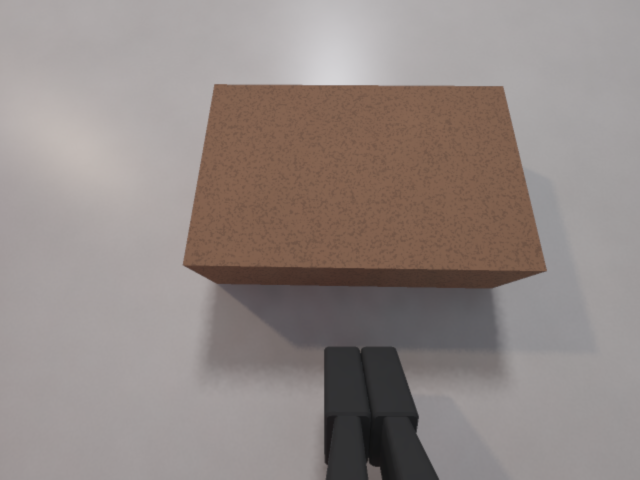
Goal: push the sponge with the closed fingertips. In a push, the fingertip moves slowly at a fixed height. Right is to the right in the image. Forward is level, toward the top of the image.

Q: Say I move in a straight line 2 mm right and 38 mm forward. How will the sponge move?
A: It slides along with almost no turn.
